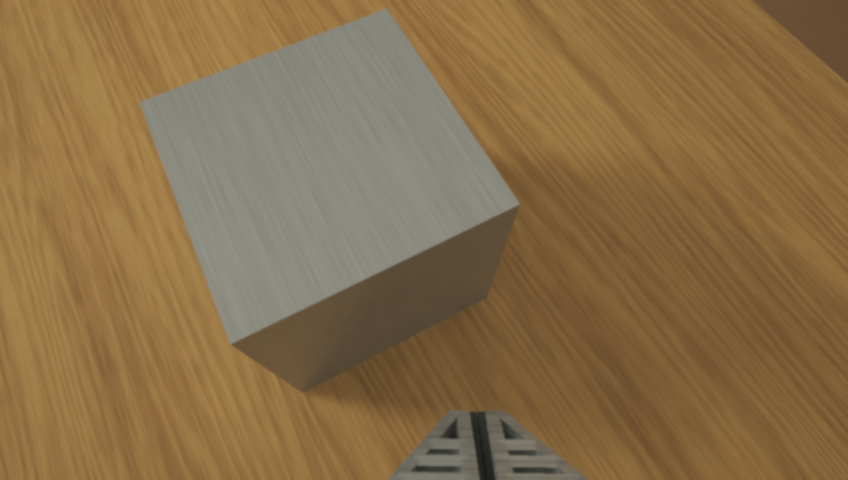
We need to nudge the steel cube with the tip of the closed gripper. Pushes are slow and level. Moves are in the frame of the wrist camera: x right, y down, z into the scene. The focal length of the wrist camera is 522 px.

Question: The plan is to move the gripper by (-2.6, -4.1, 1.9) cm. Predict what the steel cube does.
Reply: It slides along with almost no turn.

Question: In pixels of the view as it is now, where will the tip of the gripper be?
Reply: (354, 222)

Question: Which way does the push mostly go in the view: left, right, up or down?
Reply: up

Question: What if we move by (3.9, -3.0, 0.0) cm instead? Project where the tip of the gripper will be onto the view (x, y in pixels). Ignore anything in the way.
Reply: (673, 277)

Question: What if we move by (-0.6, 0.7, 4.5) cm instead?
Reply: (438, 396)
